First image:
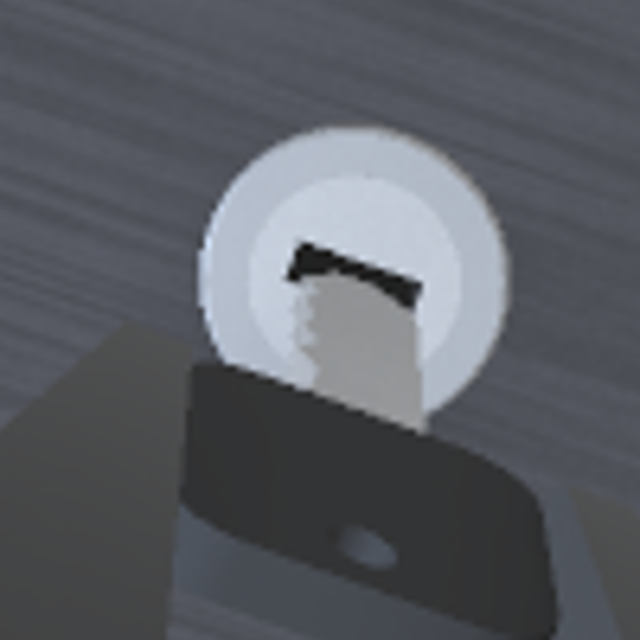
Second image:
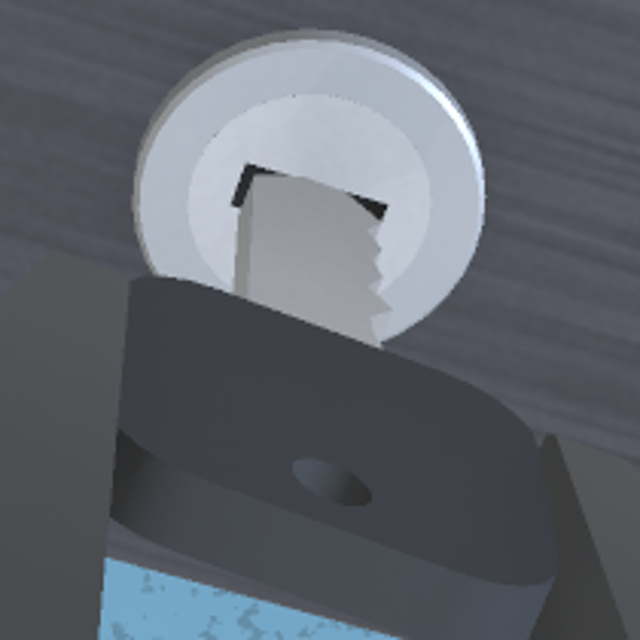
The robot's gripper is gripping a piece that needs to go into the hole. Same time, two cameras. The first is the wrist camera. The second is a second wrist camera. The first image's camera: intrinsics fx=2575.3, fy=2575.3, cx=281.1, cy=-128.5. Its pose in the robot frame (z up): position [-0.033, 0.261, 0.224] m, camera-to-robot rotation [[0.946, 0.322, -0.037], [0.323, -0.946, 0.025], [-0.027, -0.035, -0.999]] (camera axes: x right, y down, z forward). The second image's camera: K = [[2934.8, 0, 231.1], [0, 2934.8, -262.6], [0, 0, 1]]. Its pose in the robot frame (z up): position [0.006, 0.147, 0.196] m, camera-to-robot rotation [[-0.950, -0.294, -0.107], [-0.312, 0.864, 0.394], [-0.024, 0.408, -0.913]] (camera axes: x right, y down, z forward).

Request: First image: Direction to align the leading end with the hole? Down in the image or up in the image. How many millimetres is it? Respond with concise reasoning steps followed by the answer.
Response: Leading end at x=348, y=296, hole at x=354, y=281
Gap along the axis ≈ 1.4 mm
Pushed straight in, it lands at x=349, y=292
Its miss has a component of 10.4 px down in the image
Scale that way ≈ 14.18 px/mm
Offset = 10.4 / 14.18 = 0.7 mm
So: 0.7 mm up

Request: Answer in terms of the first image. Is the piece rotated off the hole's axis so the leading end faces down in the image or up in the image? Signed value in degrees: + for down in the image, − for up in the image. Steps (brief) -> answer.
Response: Leading end at x=348, y=296
30 mm back along its center line: x=348, y=480
If it were straight, that would be at x=330, y=417
The difference has a component of 63.9 px down in the image
At about 17.06 px/mm, that's 63.9 / 17.06 = 3.7 mm
Its tail end leans asin(3.7 / 30) = 7° that way, so its leading end points up in the image
So: -7

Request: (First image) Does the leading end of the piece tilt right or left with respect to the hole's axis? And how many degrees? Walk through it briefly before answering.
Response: Leading end at x=348, y=296
30 mm back along its center line: x=348, y=480
If it were straight, that would be at x=330, y=417
The difference has a component of 18.3 px right
At about 17.36 px/mm, that's 18.3 / 17.36 = 1.1 mm
Its tail end leans asin(1.1 / 30) = 2° that way, so its leading end points left
So: 2° left
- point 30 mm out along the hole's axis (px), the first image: x=337, y=398
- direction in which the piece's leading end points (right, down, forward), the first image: [0.03, -0.19, 0.98]
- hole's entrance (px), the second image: x=309, y=204
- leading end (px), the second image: x=315, y=204
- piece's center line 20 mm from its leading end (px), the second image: x=316, y=332
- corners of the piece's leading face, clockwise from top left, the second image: x=303, y=176, x=344, y=191, x=327, y=231, x=287, y=216
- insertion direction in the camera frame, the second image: [-0.01, -0.31, 0.95]
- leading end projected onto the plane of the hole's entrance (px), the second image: x=314, y=193
